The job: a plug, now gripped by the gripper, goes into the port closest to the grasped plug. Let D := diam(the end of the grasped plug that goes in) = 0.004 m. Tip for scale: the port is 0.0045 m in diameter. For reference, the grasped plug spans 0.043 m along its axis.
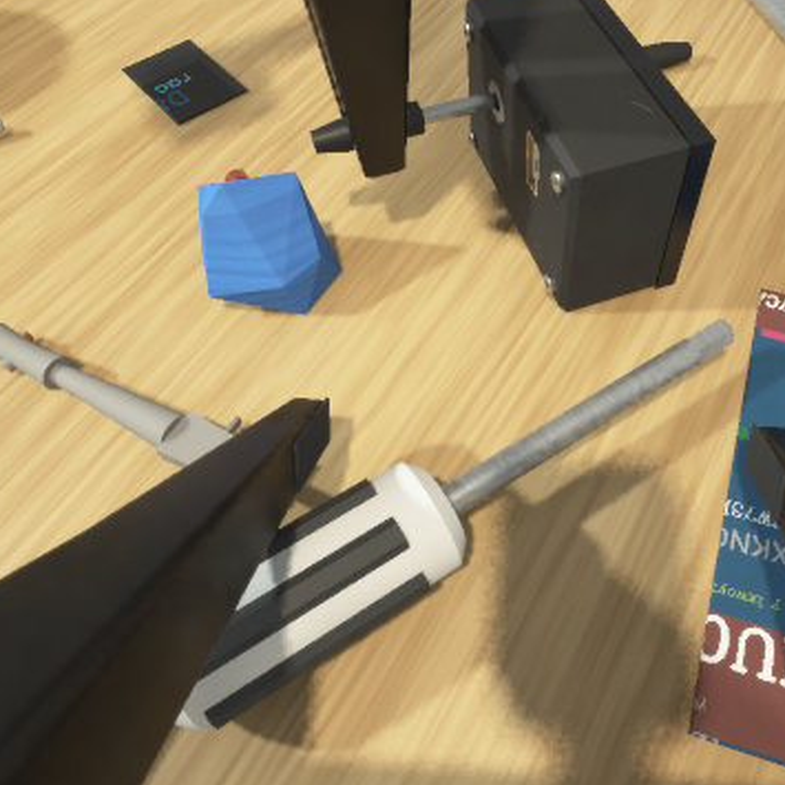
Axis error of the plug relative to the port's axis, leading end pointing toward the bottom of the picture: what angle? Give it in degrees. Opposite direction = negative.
0.0
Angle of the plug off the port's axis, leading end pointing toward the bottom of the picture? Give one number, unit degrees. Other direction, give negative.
0.0
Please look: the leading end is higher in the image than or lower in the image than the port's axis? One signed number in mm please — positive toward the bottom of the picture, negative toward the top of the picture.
-0.6
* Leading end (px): (493, 100)
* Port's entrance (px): (496, 102)
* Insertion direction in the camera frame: [0.93, -0.29, 0.21]
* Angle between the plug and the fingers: 90.0°
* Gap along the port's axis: 0.4 mm
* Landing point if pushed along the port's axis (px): (494, 99)
